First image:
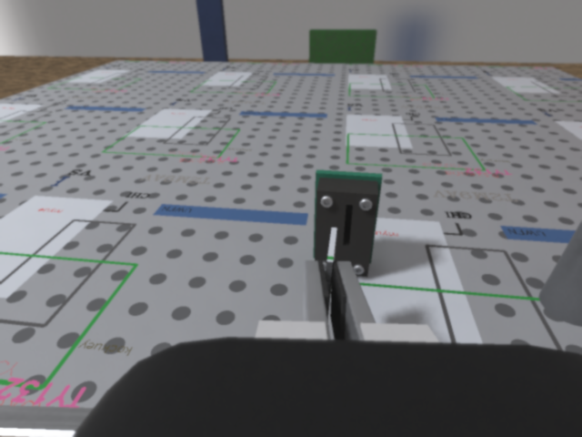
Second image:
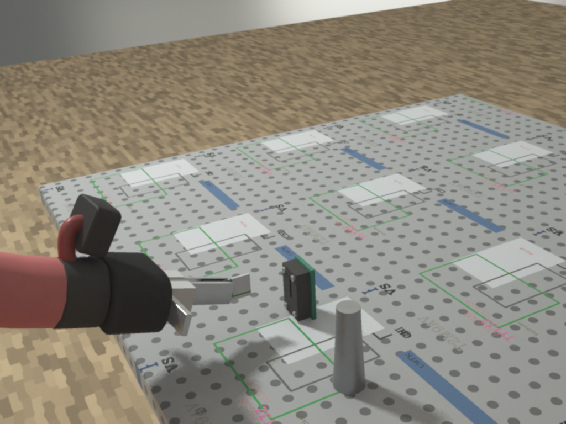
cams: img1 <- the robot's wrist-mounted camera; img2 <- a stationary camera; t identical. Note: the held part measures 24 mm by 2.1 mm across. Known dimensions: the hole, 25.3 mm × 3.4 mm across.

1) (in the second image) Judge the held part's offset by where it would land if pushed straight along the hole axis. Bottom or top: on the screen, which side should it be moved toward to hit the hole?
bottom

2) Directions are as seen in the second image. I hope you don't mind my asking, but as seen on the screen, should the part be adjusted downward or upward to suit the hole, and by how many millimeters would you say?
Downward, 14.0 mm
